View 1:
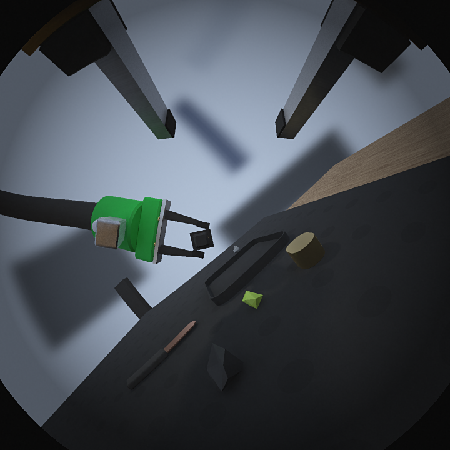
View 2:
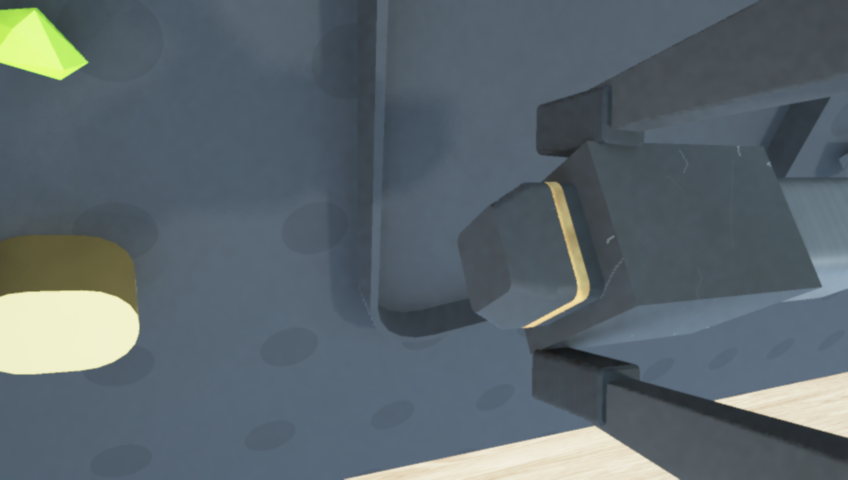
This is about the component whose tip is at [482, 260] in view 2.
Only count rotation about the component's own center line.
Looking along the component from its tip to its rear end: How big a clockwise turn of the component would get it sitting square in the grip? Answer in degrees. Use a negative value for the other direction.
23.1
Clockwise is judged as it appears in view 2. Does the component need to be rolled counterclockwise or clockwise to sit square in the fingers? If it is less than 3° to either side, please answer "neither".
Clockwise
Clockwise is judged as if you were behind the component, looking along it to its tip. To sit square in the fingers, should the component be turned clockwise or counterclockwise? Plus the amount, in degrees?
Counterclockwise, 23.1°
